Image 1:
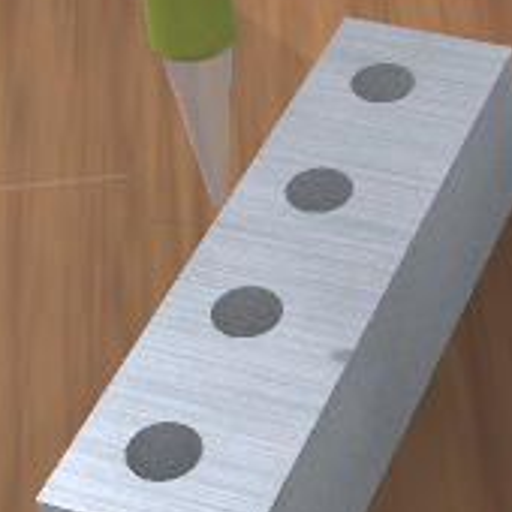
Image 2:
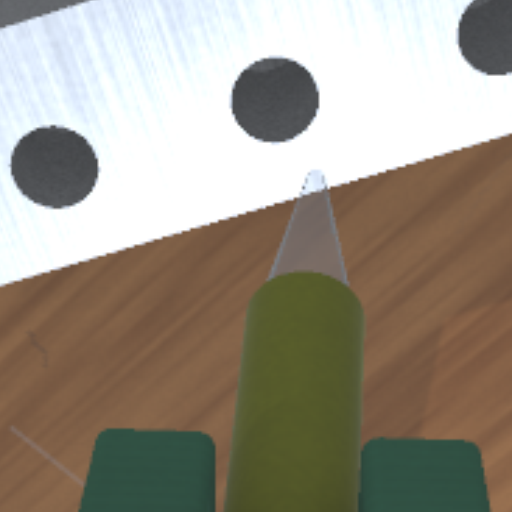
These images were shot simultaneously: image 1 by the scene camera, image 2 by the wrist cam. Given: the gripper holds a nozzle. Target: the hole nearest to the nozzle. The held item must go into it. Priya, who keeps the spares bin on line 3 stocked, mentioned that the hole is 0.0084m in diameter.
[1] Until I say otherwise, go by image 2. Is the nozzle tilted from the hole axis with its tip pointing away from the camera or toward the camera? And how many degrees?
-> Toward, 7°

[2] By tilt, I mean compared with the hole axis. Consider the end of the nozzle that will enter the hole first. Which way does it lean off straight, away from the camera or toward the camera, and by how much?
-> Toward the camera, 7°
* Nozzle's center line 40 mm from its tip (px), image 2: (292, 496)

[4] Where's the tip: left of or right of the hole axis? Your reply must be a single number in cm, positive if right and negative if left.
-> +0.22

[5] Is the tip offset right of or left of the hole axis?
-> Right
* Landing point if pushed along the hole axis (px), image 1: (236, 323)
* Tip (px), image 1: (219, 204)
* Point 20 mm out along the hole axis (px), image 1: (229, 179)
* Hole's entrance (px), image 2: (275, 100)
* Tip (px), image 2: (315, 176)
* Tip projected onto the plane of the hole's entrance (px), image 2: (298, 97)
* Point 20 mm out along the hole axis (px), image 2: (292, 188)
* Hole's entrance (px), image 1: (246, 311)
